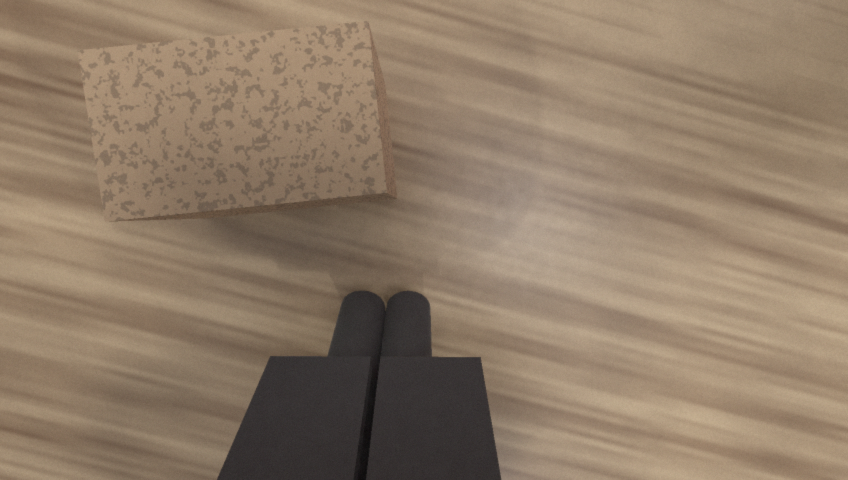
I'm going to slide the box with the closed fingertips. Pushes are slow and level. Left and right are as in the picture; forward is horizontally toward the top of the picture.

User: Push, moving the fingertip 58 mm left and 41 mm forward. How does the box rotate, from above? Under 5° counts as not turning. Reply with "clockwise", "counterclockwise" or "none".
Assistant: clockwise

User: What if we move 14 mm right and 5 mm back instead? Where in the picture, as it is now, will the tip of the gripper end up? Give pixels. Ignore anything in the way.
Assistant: [432, 324]

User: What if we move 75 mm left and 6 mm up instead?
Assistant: [125, 313]
